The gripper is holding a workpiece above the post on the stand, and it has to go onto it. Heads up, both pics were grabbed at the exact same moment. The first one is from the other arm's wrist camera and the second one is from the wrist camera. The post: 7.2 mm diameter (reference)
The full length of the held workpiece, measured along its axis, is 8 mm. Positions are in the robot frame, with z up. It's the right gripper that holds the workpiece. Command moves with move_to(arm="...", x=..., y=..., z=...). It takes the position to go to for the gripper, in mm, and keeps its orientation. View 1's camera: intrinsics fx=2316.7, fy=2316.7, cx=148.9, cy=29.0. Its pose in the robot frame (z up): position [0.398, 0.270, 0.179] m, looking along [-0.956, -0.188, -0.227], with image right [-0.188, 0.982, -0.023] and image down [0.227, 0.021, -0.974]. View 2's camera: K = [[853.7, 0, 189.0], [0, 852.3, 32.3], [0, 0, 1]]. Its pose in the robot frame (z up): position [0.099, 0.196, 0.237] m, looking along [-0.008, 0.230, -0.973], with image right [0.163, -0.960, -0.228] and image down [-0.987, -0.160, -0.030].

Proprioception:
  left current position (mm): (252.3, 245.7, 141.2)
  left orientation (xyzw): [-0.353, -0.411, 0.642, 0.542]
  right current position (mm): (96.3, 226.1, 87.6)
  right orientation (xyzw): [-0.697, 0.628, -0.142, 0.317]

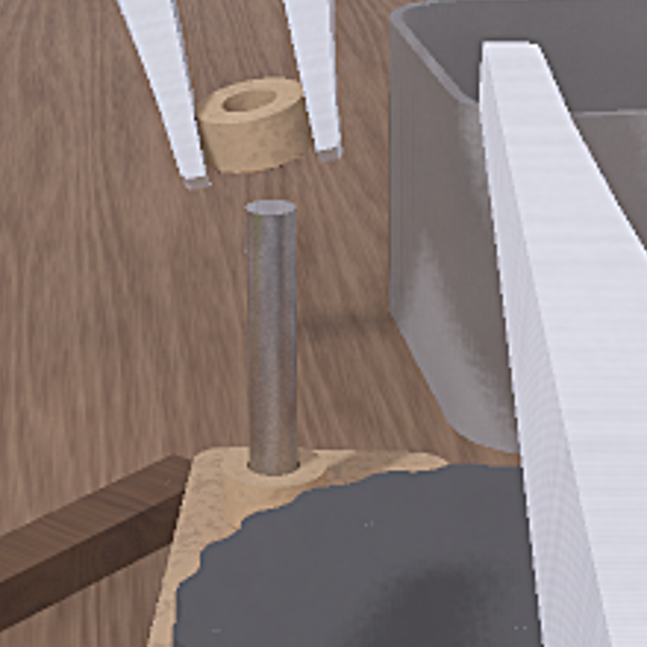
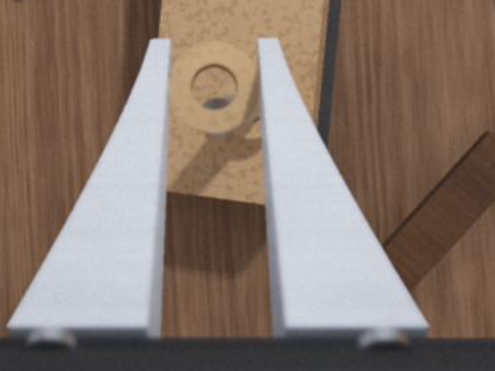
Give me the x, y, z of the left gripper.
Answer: (252.3, 245.7, 141.2)

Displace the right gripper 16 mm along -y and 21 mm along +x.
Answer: move_to(arm="right", x=117.3, y=210.1, z=87.6)
